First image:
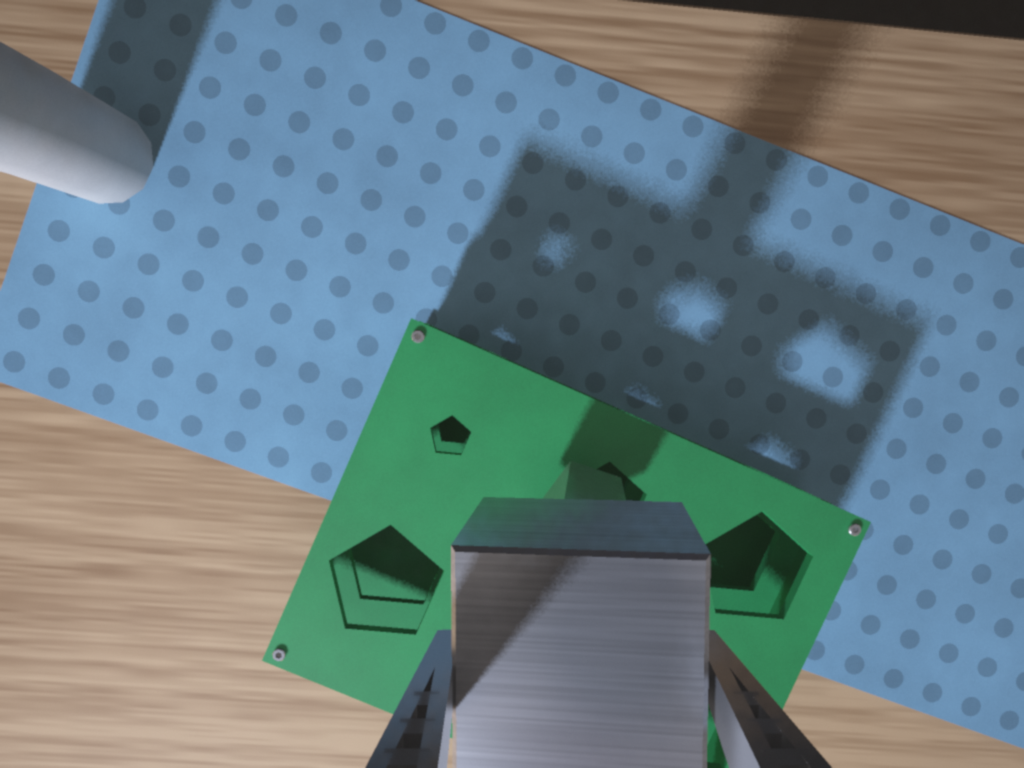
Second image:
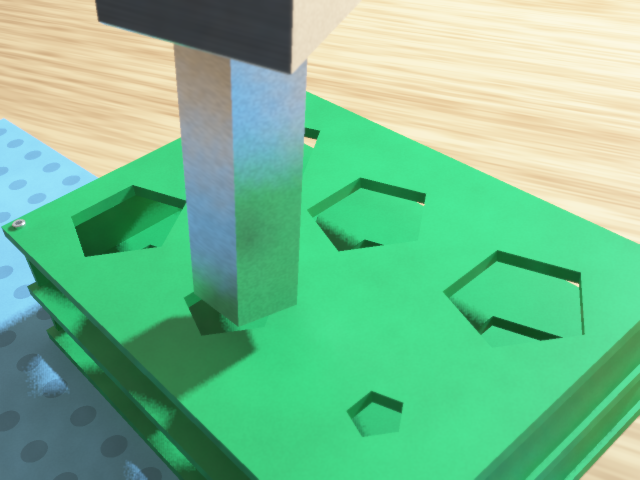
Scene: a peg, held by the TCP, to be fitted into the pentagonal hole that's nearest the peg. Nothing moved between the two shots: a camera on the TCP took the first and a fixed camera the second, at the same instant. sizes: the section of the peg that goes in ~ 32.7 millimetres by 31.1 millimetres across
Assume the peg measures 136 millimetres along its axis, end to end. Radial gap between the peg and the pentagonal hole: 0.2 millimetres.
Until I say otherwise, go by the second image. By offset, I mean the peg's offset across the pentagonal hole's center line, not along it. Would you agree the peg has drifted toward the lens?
Yes
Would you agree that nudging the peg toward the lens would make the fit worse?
Yes
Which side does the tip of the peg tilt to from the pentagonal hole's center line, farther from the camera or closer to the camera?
farther
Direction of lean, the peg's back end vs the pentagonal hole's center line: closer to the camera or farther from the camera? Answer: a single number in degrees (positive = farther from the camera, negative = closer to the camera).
-5
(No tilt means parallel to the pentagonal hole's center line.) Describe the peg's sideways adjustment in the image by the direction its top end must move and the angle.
Left, 7°
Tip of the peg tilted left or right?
Left
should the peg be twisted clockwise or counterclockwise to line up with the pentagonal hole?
clockwise
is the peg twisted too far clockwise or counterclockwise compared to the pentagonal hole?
counterclockwise
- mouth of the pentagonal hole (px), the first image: [604, 503]
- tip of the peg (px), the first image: [584, 502]
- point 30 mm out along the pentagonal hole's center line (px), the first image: [619, 523]
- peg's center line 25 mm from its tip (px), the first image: [583, 519]
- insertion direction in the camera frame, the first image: [-0.03, -0.06, 1.00]
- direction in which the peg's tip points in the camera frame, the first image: [0.12, -0.07, 0.99]
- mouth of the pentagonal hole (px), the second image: [232, 301]
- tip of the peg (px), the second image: [248, 287]
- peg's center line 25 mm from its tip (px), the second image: [247, 228]
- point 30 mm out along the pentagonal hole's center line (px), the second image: [216, 232]
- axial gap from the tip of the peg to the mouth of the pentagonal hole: 12.7 mm
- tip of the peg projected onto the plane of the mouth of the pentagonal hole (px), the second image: [253, 315]
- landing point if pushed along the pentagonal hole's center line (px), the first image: [580, 495]
